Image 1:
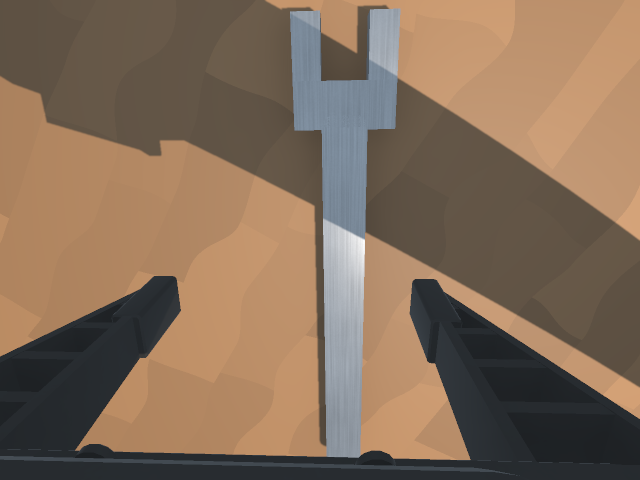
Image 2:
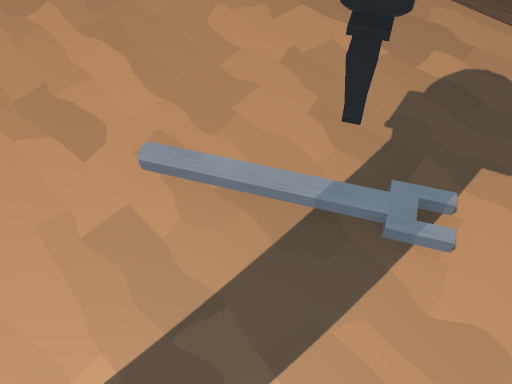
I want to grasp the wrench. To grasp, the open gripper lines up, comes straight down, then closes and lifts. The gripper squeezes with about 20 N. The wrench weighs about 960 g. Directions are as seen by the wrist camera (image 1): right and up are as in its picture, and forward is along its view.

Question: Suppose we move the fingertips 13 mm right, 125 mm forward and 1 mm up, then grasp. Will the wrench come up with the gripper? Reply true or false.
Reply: true
